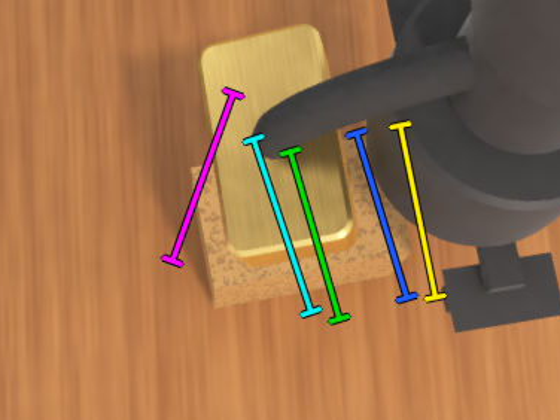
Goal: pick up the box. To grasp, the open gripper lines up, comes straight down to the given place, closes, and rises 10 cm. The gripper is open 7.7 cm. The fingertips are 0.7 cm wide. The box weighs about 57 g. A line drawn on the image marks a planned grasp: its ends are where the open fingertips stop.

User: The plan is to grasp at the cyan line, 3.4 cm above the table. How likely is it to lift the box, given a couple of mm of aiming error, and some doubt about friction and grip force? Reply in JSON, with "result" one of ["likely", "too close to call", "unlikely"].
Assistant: {"result": "likely"}
